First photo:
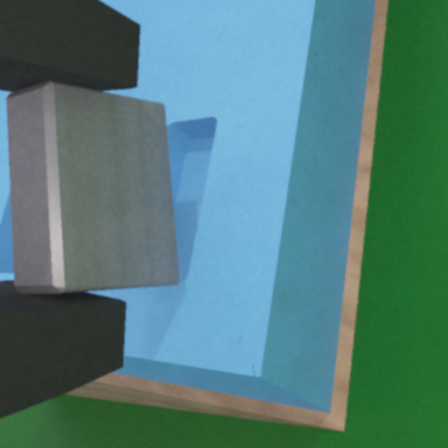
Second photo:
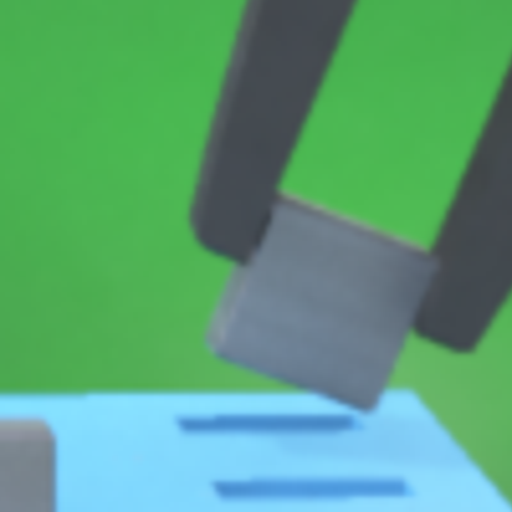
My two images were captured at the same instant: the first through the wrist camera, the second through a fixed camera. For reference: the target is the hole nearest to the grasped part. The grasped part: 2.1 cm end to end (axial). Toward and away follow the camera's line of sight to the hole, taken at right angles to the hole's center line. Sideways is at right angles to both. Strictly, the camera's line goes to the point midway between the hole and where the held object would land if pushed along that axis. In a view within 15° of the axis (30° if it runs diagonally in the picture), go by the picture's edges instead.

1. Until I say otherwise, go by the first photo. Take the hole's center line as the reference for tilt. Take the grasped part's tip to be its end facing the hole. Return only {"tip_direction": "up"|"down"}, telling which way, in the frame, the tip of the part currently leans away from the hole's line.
{"tip_direction": "up"}

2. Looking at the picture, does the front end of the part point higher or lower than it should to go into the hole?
higher

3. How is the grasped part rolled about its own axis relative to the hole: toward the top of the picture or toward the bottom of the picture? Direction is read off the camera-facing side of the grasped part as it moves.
Up

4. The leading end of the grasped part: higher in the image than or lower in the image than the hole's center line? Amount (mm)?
1.5 mm lower

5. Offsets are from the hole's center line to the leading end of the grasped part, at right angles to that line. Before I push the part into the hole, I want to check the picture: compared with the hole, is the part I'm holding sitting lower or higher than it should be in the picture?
lower

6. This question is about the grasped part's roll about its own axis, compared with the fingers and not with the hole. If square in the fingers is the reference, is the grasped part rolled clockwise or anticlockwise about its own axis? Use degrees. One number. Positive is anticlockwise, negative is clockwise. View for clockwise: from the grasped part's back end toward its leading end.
9

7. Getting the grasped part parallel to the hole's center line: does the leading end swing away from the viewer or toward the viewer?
Toward

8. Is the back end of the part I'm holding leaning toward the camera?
Yes.

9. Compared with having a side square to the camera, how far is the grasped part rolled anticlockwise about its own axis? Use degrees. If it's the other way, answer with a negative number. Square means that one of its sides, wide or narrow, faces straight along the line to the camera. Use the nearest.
9

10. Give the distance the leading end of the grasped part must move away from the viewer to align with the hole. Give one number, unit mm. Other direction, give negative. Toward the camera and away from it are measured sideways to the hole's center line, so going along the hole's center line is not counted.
1.4

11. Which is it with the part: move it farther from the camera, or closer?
Move it farther from the camera, 1.4 mm.

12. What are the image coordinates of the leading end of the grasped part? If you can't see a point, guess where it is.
(151, 195)

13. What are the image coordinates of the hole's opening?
(176, 197)

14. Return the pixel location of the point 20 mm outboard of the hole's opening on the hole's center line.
(75, 128)

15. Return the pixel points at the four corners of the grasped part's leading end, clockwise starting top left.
(126, 118), (164, 109), (178, 278), (138, 279)

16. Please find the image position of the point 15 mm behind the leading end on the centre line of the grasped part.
(67, 189)

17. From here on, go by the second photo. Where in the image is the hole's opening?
(270, 423)

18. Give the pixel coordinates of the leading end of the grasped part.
(287, 380)

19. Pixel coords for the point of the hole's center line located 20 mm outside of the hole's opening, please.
(275, 263)

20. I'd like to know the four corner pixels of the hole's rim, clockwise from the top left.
(173, 416), (354, 414), (367, 431), (183, 433)

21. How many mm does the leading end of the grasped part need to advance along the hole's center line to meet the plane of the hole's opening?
5.3 mm

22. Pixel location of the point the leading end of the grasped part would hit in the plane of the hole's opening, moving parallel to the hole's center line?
(285, 422)

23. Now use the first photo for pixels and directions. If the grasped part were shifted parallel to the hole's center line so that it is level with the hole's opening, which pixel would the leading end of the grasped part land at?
(176, 211)

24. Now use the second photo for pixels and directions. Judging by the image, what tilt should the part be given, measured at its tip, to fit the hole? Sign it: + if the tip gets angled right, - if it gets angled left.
21°
